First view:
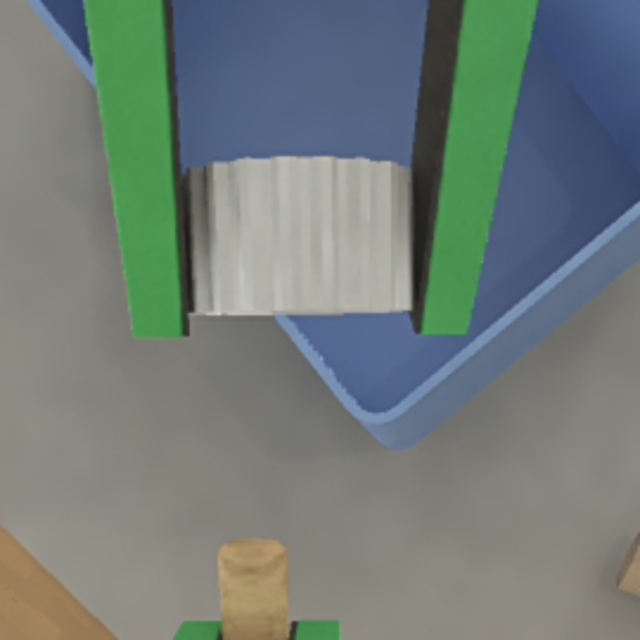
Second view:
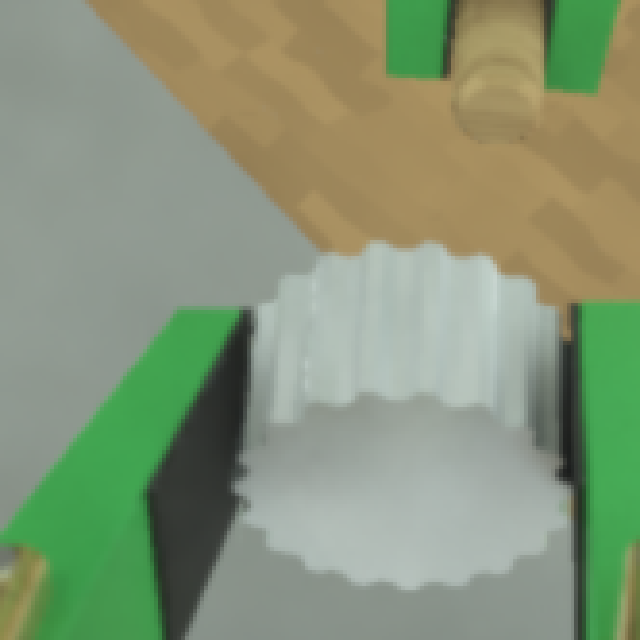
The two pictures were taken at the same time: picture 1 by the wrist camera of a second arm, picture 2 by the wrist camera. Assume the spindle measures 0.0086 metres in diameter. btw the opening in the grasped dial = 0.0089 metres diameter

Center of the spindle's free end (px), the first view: (252, 543)
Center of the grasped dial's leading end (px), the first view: (301, 312)
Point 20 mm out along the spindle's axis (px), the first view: (245, 377)
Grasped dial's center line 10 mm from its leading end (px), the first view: (299, 220)
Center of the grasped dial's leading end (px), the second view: (411, 353)
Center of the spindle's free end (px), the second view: (497, 115)
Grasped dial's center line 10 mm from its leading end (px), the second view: (406, 449)
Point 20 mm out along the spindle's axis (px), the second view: (495, 276)
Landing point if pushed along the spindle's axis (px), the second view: (422, 127)
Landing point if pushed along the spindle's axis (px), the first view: (306, 539)

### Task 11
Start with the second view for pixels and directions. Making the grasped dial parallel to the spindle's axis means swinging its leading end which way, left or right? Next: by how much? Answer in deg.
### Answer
0 degrees

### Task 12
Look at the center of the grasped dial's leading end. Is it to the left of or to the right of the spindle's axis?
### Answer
Left

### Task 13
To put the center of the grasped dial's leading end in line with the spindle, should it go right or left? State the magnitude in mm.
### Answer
6.9 mm right

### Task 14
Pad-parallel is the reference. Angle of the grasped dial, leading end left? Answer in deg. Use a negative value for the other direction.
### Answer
0

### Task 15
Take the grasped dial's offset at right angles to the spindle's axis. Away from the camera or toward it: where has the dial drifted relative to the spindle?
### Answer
Away from it

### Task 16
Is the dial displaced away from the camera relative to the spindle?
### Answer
Yes
